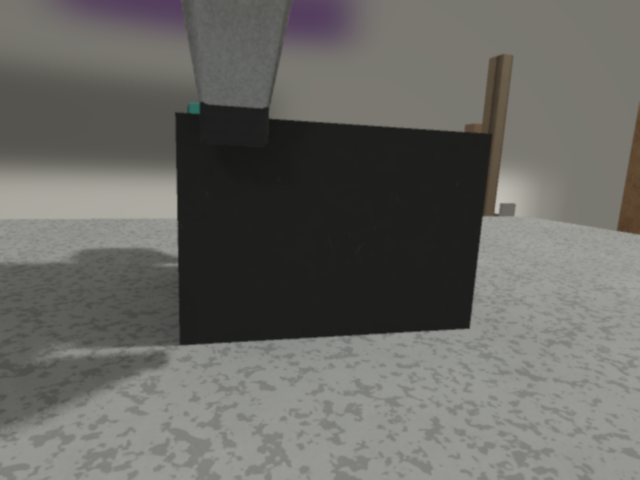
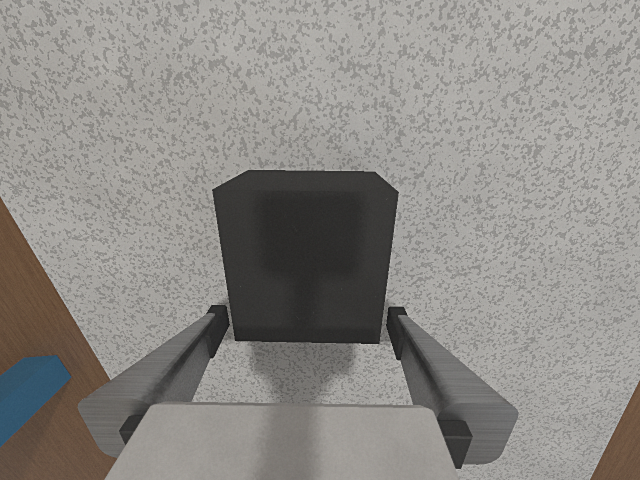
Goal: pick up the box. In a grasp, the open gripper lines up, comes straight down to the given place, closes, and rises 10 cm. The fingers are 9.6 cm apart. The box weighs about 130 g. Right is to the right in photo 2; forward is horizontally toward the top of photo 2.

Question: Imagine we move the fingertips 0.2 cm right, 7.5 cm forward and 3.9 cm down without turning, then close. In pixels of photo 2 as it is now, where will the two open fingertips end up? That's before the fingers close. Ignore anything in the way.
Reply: [237, 179] and [389, 179]

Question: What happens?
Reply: It's held firmly, and lifts cleanly.

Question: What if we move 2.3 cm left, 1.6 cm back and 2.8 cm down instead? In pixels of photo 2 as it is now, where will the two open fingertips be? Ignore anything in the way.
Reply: [212, 308] and [344, 309]

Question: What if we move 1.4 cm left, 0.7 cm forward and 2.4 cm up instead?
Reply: [184, 334] and [371, 336]
